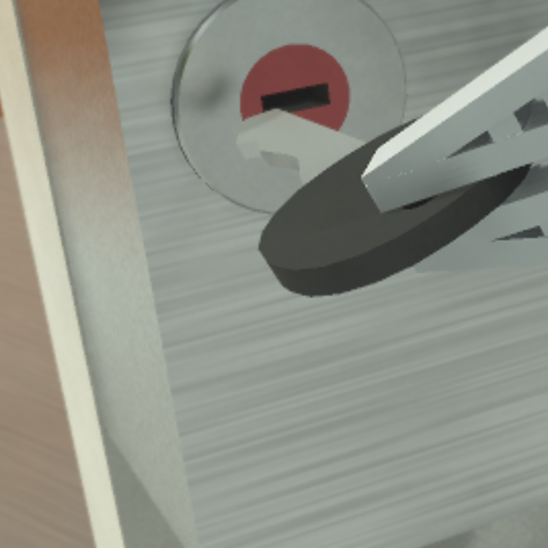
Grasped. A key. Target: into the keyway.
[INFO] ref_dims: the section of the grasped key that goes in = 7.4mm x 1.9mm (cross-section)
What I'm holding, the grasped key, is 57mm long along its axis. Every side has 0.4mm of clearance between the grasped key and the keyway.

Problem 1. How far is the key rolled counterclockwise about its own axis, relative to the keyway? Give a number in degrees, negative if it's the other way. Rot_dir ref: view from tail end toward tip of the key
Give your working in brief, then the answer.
Across its tip, its midline runs from [236, 135] to [253, 124]
Matched to the keyway, that would run from [235, 132] to [254, 128]
So it's rolled about 21° counterclockwise
Final answer: 21
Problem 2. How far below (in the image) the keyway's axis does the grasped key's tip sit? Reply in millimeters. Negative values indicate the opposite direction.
0.6
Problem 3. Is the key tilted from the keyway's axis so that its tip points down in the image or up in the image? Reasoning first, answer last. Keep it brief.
Tip at [244, 130]
50 mm back along its center line: [420, 205]
If it were straight, that would be at [429, 274]
The difference has a component of 68.3 px up in the image
At about 10.57 px/mm, that's 68.3 / 10.57 = 6.5 mm
Its tail end leans asin(6.5 / 50) = 7° that way, so its tip points down in the image
Final answer: down
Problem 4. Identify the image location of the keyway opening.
[295, 100]
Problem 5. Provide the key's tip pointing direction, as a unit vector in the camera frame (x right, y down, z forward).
[-0.52, -0.21, 0.83]
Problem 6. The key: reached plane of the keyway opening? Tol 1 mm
no
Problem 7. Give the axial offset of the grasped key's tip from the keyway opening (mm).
6.4 mm
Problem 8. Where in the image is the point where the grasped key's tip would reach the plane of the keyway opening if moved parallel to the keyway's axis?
[226, 115]
